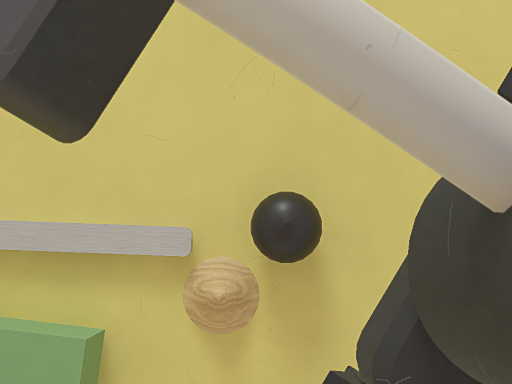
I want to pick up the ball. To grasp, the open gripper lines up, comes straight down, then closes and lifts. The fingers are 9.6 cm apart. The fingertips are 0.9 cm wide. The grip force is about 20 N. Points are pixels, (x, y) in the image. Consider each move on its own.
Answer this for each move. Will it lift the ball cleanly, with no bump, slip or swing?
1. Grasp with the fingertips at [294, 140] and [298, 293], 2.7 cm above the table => Yes.
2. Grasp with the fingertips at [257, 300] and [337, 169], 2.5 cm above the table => Yes.
